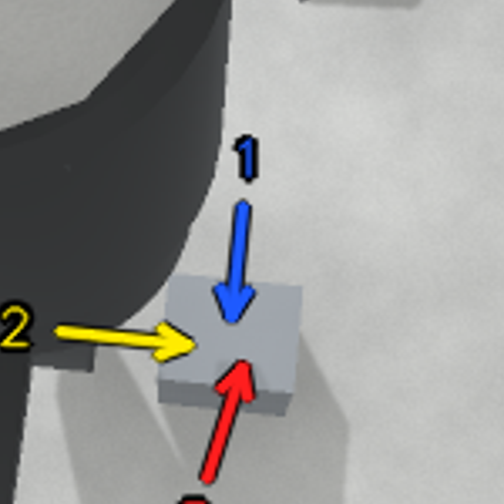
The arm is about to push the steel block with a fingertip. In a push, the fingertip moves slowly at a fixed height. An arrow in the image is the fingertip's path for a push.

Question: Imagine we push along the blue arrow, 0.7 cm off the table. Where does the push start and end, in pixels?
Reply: From (243, 206) to (231, 316)

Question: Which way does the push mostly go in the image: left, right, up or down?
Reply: down

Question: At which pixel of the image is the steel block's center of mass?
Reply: (228, 346)

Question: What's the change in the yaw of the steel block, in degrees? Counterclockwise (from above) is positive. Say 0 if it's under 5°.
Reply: 0
